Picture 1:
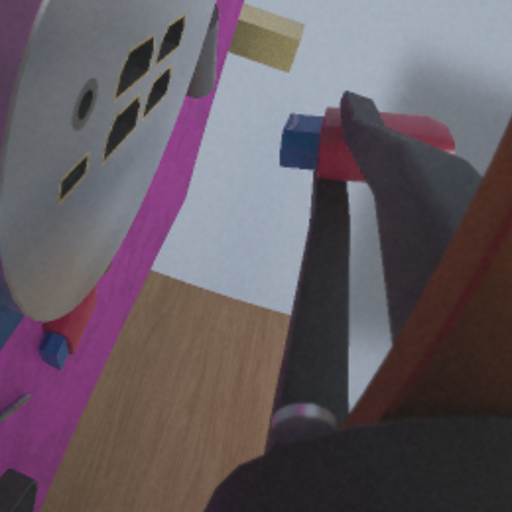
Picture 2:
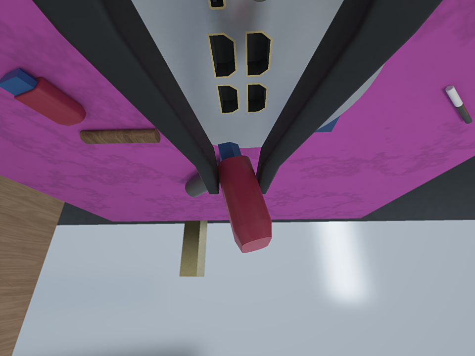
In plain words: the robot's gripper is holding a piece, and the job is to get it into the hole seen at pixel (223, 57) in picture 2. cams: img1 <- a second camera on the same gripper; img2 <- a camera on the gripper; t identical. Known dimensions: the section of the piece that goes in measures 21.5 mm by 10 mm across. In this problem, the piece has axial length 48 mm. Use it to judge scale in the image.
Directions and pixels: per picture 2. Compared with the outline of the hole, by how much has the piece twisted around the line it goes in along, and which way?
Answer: Clockwise, 3°.
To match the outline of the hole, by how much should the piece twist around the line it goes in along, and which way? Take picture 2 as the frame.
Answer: Anticlockwise, 3°.
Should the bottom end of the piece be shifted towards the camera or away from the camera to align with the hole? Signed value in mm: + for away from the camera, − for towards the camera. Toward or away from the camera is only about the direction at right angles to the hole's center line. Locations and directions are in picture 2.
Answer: -24.9
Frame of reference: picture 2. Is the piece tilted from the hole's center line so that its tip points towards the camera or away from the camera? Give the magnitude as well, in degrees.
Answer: away, 6°
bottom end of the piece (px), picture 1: (285, 136)
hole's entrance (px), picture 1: (123, 125)
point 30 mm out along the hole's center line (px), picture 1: (233, 166)
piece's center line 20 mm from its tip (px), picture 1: (353, 143)
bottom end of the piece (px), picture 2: (228, 154)
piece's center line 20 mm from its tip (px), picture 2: (238, 187)
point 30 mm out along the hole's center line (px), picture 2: (221, 103)
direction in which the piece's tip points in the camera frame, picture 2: [-0.26, -0.84, 0.47]
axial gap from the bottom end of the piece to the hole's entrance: 41.2 mm
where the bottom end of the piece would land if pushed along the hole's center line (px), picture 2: (229, 95)
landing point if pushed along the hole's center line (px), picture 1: (155, 90)
